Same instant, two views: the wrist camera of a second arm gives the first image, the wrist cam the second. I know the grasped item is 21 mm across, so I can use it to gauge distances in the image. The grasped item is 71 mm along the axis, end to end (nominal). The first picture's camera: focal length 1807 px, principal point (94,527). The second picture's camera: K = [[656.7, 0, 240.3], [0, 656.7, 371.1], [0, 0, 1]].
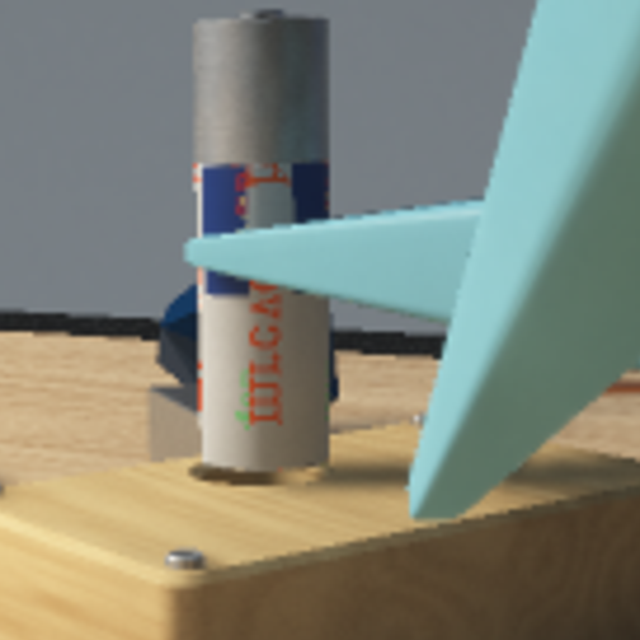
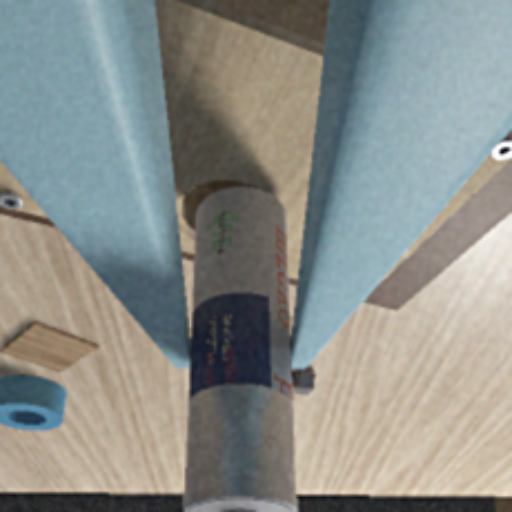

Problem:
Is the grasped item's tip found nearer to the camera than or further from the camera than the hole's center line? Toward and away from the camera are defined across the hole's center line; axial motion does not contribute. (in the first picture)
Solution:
nearer
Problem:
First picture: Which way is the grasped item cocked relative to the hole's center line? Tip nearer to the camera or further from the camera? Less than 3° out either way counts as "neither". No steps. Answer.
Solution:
neither
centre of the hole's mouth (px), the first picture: (261,470)
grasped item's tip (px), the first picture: (265,460)
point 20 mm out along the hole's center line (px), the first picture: (259,351)
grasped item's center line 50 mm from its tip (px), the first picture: (262,151)
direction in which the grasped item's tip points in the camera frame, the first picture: [0.03, 0.97, 0.23]
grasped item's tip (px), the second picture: (241,216)
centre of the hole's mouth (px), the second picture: (225,216)
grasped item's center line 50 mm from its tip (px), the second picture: (240,414)
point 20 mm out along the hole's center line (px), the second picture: (224,286)
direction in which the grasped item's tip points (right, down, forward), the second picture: [0.00, -0.89, 0.45]
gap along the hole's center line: 3 mm
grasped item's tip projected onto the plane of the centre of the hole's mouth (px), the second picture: (241,207)
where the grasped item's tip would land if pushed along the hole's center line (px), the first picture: (266,476)
